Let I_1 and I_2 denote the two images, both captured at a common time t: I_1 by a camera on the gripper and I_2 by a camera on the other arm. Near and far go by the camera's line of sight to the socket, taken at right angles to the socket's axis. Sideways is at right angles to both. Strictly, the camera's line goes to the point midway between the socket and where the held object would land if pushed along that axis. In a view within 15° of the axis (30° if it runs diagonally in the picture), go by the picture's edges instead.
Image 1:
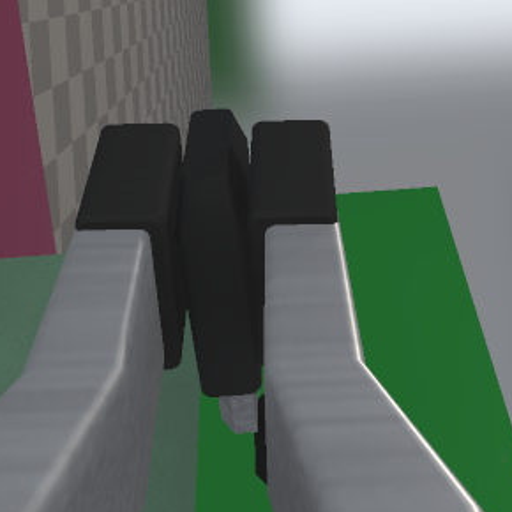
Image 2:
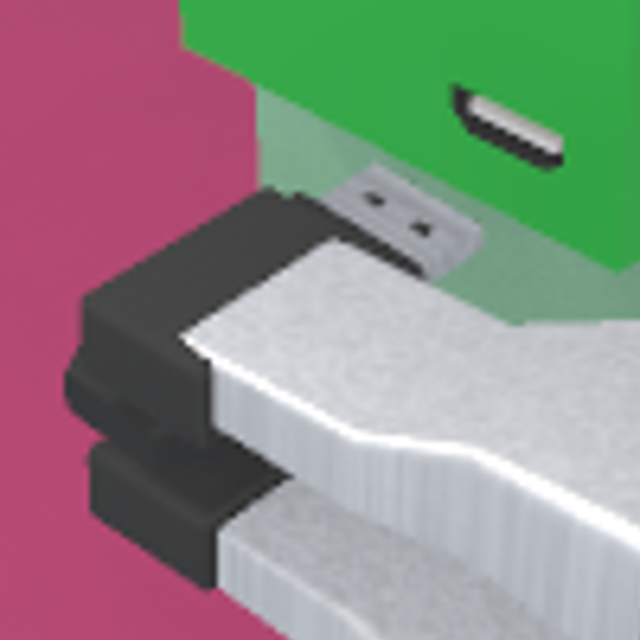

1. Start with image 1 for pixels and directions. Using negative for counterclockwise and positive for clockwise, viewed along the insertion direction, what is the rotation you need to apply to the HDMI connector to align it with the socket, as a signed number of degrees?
-2°

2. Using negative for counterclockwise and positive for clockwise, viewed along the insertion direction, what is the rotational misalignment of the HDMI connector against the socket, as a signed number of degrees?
+2°

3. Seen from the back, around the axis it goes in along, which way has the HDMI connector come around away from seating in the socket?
Clockwise

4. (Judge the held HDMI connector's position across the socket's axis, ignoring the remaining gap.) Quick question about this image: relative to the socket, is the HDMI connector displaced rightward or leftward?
It's displaced leftward.

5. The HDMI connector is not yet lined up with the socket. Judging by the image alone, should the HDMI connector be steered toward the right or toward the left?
Toward the right

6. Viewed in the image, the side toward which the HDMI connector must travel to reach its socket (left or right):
Right

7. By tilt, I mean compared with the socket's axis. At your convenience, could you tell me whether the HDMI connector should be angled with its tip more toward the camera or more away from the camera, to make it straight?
Away

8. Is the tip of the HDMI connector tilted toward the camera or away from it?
toward

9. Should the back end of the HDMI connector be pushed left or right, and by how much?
Right, 2°

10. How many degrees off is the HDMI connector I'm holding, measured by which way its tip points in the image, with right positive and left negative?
2°
